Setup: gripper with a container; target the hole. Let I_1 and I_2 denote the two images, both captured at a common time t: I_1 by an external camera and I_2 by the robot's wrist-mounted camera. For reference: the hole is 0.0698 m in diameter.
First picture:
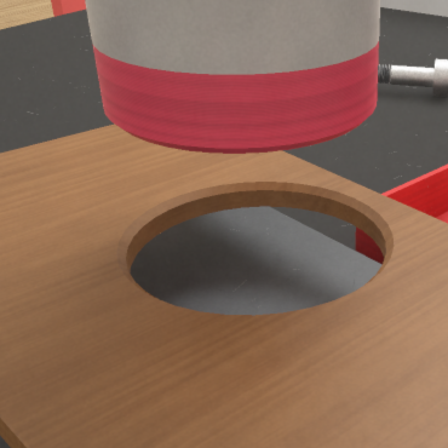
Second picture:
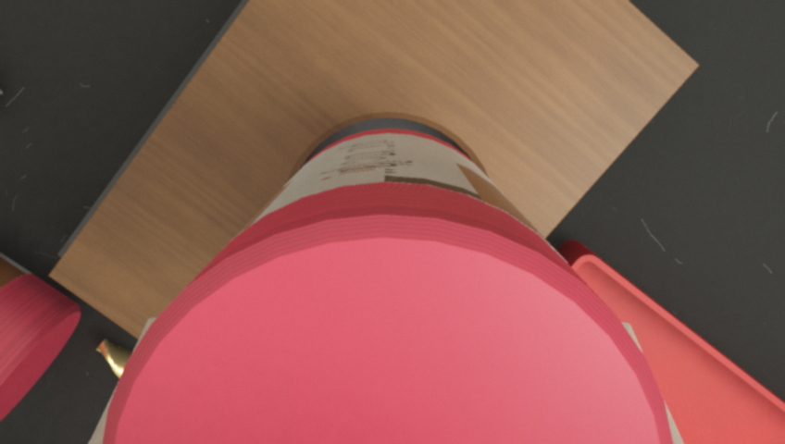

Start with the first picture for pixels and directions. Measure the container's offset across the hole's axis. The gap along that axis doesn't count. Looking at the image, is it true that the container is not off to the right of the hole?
Yes
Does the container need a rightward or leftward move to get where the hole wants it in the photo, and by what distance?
Rightward, 1.6 mm
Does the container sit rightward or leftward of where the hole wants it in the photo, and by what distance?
Leftward, 1.6 mm
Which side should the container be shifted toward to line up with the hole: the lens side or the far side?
the lens side
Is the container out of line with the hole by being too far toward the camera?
No
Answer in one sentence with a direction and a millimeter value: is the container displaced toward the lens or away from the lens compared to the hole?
It is displaced 1.2 mm away from the lens.
